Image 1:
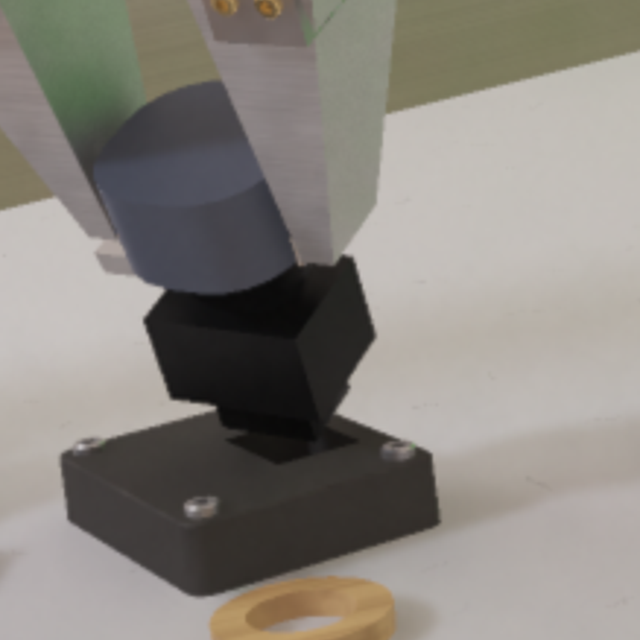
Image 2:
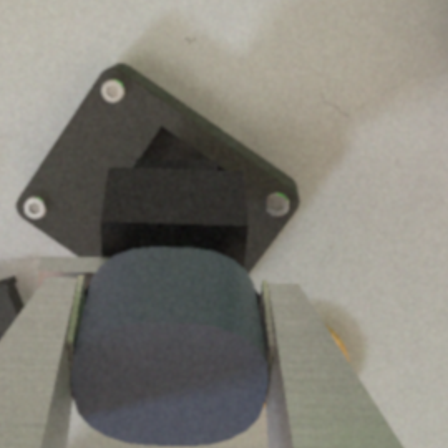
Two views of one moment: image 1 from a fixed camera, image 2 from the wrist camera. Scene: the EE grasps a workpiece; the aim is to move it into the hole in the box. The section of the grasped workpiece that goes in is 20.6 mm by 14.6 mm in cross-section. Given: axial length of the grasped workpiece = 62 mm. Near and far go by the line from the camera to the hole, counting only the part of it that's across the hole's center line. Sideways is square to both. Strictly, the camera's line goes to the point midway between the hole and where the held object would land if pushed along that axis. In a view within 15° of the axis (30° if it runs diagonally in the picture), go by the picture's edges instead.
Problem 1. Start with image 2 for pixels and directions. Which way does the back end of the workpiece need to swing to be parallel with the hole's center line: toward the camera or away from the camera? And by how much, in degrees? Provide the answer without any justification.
toward, 21°
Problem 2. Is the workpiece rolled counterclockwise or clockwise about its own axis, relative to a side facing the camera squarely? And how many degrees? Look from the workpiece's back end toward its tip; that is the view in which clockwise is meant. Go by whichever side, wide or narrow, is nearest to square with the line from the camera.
0°
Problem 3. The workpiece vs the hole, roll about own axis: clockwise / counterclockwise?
counterclockwise
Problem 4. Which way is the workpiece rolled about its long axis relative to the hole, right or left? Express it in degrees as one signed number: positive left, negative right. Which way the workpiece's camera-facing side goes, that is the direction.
31
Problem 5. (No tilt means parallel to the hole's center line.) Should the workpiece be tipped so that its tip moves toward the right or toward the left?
Its tip should move toward the right.
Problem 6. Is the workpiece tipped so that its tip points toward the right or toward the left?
Its tip points toward the left.
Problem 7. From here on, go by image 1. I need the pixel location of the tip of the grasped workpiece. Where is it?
[287, 410]
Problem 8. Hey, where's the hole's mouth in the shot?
[291, 440]
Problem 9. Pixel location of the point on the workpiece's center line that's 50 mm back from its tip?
[219, 197]
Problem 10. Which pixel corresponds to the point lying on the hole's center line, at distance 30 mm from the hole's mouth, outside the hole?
[271, 284]
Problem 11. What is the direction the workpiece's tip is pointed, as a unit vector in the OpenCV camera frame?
[0.22, 0.85, 0.47]
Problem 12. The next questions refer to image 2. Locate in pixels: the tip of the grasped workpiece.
[175, 180]
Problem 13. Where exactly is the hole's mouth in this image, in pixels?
[179, 176]
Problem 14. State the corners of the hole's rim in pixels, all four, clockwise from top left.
[161, 125], [234, 175], [197, 227], [125, 177]
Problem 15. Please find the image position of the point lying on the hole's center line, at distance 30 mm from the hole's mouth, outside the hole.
[165, 209]
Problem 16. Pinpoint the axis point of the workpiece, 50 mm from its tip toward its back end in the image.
[171, 336]
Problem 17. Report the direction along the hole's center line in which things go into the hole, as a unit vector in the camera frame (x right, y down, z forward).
[0.10, -0.15, 0.98]
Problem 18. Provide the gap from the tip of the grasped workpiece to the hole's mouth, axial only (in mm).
5.7 mm
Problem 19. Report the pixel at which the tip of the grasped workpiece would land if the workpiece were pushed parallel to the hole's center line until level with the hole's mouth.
[178, 175]
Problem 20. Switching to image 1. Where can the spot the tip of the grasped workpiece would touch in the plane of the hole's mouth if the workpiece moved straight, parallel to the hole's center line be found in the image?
[291, 439]
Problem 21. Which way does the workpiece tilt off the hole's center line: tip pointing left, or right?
right
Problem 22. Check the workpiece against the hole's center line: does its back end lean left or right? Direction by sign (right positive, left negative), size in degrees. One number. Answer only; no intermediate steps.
-8
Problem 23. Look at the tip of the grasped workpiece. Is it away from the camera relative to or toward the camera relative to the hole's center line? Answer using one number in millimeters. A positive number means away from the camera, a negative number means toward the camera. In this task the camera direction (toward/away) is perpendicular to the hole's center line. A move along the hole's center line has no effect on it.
0.6
